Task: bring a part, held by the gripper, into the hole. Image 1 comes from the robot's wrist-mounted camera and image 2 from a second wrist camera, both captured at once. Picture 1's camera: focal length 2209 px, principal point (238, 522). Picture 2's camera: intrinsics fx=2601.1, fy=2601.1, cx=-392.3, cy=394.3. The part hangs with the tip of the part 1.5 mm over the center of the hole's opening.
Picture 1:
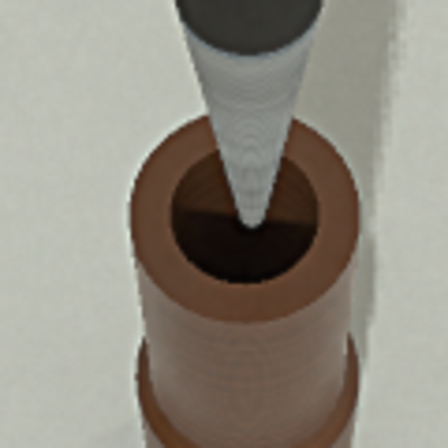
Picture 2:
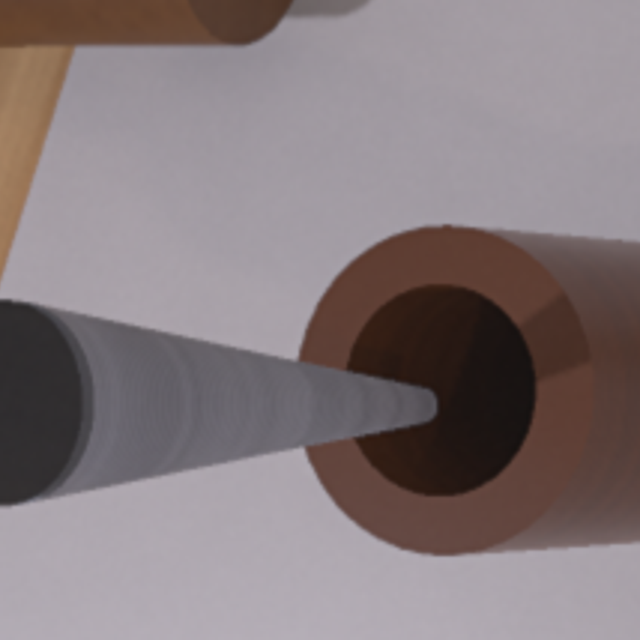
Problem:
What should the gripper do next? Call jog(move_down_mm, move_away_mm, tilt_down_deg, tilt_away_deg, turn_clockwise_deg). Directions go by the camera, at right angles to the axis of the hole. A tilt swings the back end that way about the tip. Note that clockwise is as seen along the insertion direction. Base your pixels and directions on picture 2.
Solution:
jog(-0.9, -0.1, 0, 0, 0)
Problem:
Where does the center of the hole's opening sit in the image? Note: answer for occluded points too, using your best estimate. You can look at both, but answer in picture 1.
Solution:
(244, 214)
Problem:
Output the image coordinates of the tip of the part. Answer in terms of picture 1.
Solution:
(252, 214)
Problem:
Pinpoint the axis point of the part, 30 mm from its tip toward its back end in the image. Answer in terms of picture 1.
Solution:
(249, 45)
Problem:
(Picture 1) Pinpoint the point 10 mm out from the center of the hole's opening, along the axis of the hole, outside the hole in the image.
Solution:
(243, 165)
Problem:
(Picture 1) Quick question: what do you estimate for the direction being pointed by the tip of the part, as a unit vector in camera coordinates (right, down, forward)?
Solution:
[0.01, 0.26, 0.96]
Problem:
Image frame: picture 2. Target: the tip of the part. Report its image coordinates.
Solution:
(421, 405)
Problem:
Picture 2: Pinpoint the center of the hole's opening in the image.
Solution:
(437, 390)
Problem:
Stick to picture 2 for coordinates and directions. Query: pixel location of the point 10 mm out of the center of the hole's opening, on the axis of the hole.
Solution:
(342, 389)
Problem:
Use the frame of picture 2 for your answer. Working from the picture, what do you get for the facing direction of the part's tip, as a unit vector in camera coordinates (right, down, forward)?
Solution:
[0.75, 0.01, 0.67]
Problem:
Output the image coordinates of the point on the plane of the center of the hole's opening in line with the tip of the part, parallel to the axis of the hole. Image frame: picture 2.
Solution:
(435, 405)
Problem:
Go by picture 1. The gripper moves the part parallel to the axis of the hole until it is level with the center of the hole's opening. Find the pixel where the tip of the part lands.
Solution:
(252, 221)
